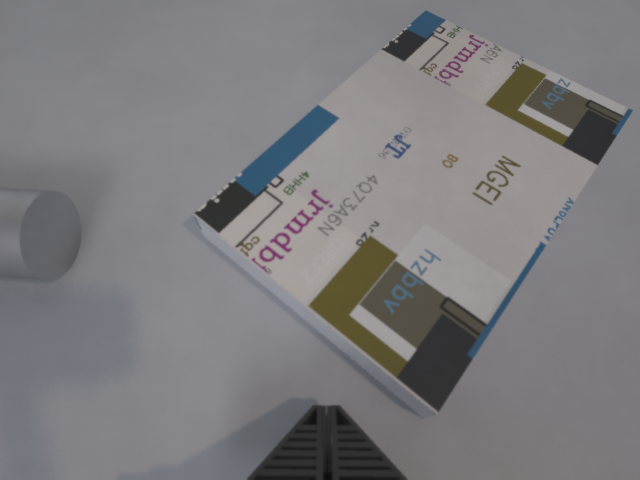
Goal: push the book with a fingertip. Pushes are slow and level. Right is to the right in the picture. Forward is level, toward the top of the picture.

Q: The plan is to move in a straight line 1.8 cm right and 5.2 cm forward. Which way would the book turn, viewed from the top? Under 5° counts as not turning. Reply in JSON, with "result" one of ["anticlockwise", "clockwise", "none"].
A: {"result": "none"}

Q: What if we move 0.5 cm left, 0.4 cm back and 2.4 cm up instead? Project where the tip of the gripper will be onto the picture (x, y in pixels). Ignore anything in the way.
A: [312, 422]
